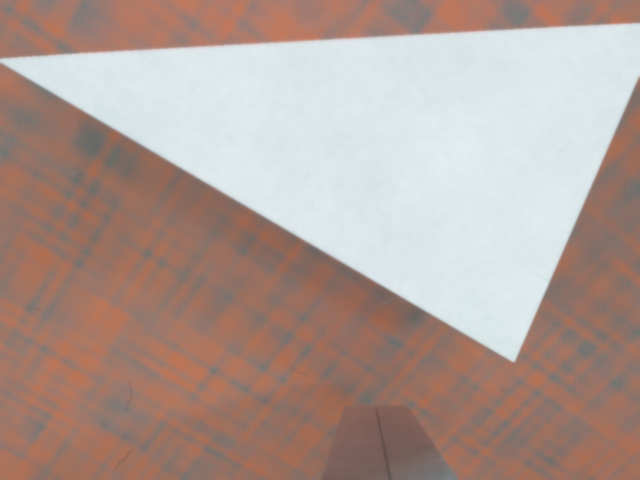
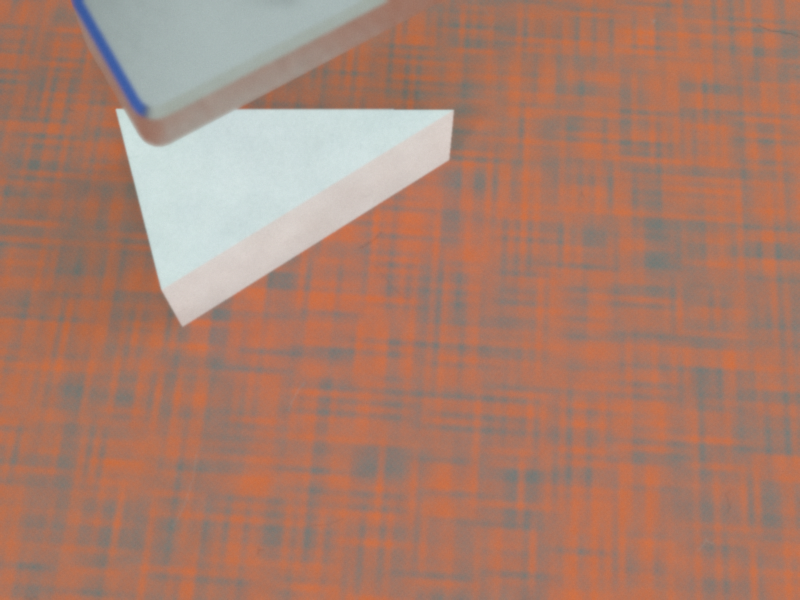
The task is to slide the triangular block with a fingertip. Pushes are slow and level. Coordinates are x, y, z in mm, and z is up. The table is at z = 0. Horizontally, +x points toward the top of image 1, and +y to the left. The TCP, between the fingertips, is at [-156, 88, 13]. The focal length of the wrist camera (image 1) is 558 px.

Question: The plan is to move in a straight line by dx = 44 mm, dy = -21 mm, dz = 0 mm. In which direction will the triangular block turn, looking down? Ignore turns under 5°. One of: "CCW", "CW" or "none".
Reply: CCW
